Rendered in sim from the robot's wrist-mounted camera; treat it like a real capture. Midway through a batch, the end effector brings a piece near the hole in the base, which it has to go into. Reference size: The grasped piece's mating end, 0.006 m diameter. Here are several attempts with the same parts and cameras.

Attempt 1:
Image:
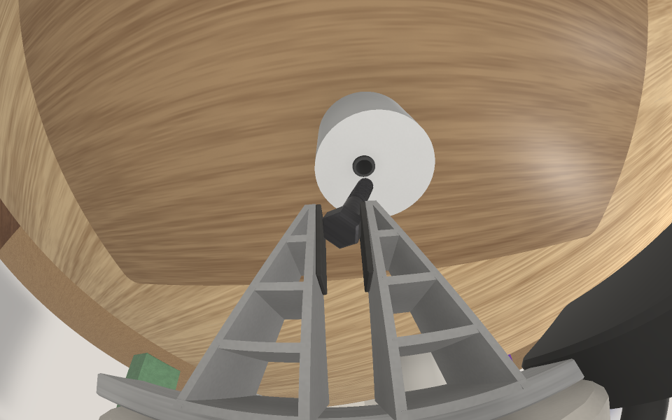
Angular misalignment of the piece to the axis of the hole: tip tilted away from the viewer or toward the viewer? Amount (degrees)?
14° away

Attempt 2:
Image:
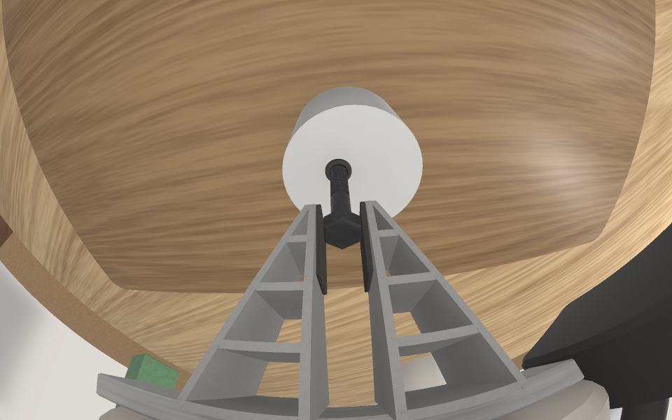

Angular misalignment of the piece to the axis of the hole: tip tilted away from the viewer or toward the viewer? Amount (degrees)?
0°

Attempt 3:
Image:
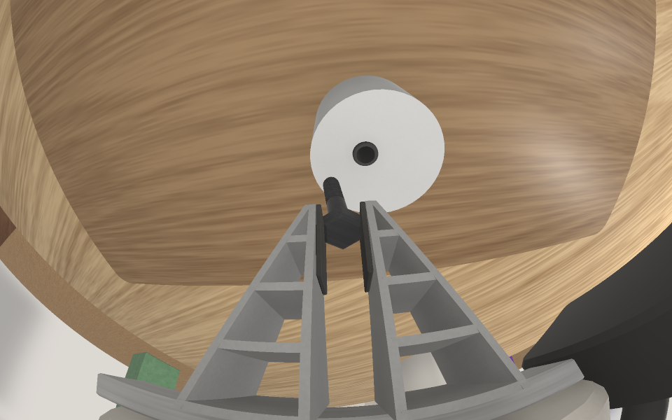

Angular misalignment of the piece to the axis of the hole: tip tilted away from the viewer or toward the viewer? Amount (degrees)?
9° away
